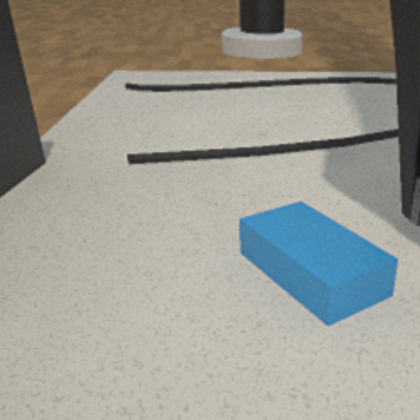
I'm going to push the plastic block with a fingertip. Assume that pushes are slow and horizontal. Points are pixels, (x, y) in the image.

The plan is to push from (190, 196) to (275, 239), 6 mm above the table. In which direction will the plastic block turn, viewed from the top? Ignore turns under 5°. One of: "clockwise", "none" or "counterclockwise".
none
